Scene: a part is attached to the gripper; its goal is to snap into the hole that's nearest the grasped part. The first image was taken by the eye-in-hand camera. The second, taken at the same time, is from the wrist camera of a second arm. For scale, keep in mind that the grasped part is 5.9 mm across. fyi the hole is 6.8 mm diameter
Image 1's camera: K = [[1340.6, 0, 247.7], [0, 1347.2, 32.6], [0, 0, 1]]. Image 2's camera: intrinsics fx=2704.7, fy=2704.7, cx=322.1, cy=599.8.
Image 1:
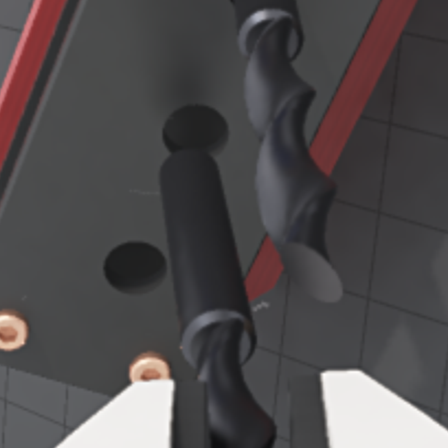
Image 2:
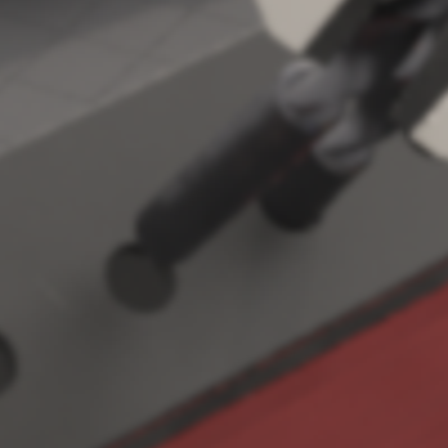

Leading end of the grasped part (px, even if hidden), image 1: [188, 173]
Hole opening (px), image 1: [195, 133]
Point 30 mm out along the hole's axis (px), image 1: [203, 313]
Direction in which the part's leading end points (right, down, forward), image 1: [-0.13, -0.37, 0.92]
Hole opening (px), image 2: [141, 277]
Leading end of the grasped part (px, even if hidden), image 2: [163, 235]
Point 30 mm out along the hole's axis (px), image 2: [262, 135]
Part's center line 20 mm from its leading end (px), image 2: [265, 140]
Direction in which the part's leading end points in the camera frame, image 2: [-0.45, 0.26, 0.85]
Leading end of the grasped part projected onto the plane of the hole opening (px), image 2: [133, 270]
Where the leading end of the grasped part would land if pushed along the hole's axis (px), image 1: [187, 133]
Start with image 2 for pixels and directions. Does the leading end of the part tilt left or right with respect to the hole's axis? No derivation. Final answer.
Left
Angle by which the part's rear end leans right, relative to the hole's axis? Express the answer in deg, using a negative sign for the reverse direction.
5
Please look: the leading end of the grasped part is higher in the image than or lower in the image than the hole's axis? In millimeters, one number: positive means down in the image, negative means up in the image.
-0.6
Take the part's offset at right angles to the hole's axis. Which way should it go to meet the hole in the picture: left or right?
Right
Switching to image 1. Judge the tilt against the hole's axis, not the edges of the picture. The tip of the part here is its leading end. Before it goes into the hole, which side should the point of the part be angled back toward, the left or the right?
It should be angled back toward the right.
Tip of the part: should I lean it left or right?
Right.
